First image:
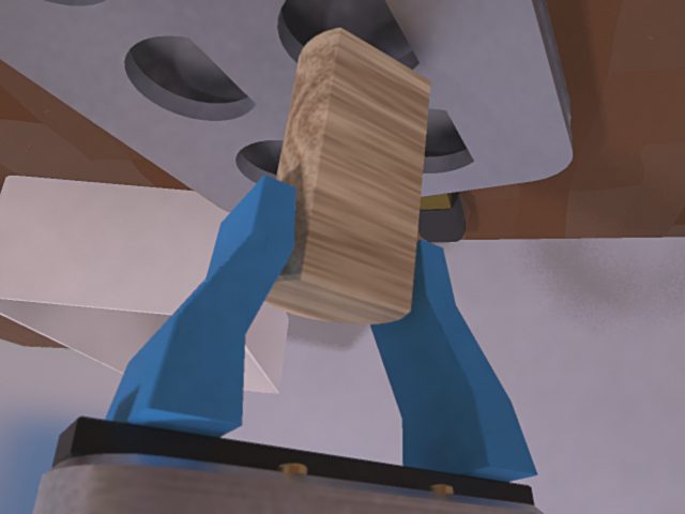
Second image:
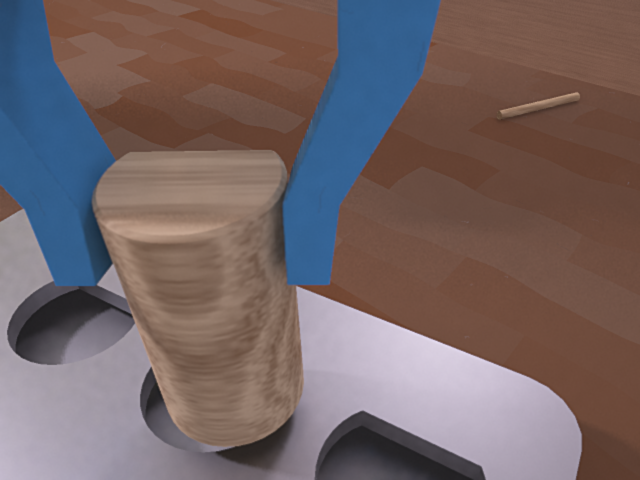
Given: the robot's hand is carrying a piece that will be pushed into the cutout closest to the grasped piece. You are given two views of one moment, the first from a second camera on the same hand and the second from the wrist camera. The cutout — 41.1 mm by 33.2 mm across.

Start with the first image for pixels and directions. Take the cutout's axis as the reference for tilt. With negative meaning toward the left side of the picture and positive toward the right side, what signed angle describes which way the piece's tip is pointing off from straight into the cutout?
+2°

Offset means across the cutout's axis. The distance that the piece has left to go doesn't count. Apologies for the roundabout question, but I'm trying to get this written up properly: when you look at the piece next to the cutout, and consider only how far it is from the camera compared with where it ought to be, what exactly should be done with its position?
Move it closer to the camera

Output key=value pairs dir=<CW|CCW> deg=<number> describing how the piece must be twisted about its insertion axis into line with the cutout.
dir=CW deg=28

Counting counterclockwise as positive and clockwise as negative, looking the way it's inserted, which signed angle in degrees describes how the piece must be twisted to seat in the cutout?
-28°

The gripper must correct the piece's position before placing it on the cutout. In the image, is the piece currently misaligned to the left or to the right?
To the right

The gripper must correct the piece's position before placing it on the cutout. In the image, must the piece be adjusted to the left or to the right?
To the left
